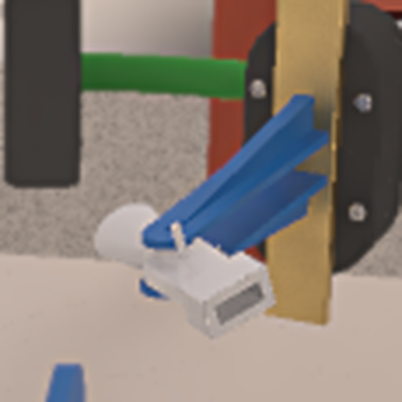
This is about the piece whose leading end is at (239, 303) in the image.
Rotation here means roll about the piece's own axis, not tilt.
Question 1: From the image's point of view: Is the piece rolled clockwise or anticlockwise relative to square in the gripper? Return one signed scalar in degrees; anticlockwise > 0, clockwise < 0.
19
